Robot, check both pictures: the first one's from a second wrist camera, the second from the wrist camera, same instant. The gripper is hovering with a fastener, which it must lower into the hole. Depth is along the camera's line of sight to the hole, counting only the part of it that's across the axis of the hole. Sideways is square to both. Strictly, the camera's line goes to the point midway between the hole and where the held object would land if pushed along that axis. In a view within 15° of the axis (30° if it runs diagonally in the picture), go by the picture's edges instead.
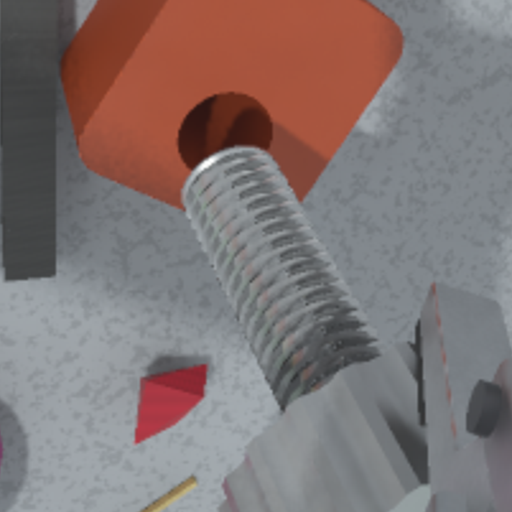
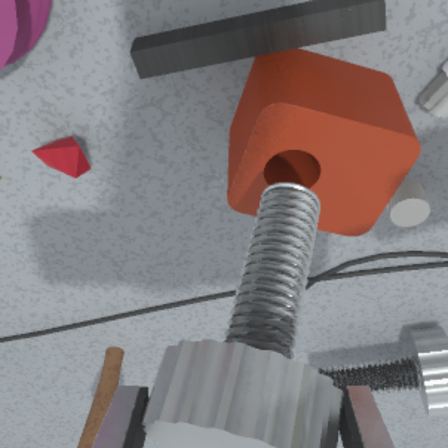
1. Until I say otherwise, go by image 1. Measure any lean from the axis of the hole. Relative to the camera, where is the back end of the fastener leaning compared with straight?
Away from the camera

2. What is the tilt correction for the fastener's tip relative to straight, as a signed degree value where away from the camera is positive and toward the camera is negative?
+18°
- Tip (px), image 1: (228, 181)
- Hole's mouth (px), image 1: (226, 136)
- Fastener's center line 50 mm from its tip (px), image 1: (341, 393)
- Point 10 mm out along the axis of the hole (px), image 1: (238, 157)
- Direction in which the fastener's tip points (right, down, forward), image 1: [-0.47, -0.60, 0.64]
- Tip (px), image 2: (291, 199)
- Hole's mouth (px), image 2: (292, 172)
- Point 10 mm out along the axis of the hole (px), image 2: (294, 191)
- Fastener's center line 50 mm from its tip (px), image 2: (258, 346)
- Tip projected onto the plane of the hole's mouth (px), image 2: (287, 164)
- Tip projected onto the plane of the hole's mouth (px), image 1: (207, 141)
